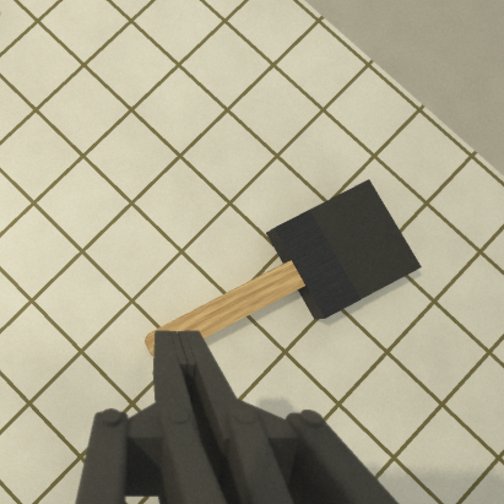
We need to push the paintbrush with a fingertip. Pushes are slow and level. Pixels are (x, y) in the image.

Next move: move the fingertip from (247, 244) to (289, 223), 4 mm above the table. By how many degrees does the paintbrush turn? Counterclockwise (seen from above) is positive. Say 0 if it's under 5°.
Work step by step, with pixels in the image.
In the image, it goes mostly right.
The center of mass is at (301, 270).
The push's line passes above the center of mass.
Pushing right, above the center of mass, turns it clockwise.
Answer: -16
